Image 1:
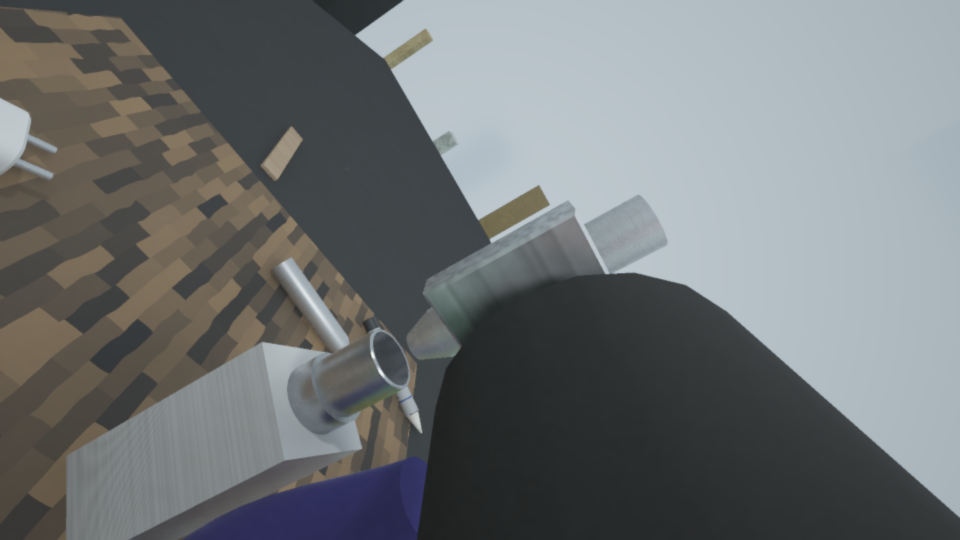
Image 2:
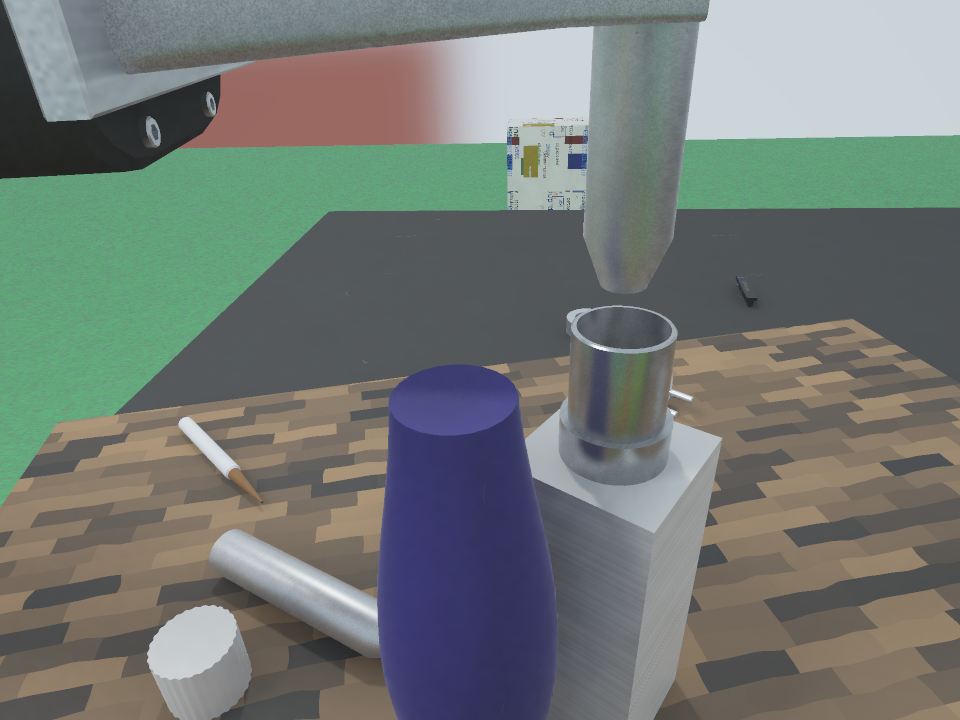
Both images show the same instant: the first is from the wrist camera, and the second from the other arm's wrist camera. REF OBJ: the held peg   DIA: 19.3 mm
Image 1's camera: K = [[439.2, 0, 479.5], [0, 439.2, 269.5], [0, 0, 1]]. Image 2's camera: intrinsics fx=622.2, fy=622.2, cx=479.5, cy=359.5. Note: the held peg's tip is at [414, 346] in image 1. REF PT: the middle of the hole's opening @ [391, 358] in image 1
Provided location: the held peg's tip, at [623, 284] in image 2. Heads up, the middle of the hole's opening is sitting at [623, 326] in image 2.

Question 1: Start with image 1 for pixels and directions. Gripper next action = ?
It's lined up and straight, so push it straight in.
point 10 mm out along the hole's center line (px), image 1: [413, 346]
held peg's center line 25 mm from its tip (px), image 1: [472, 315]
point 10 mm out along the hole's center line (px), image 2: [627, 287]
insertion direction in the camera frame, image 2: [0.03, 0.87, 0.49]
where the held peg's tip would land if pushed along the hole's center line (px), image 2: [619, 326]
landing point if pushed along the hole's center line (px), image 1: [390, 359]
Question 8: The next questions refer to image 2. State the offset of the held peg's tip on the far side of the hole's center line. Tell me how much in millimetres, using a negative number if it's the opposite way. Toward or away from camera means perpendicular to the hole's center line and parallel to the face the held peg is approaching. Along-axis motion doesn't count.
-0.2
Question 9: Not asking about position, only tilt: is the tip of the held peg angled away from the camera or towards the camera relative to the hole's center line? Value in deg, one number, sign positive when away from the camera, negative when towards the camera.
0
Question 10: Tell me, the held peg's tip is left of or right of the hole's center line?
left
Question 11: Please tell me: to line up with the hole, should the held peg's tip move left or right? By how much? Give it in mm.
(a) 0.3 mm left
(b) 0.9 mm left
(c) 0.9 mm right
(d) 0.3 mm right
c
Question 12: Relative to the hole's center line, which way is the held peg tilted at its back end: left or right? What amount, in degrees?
0°
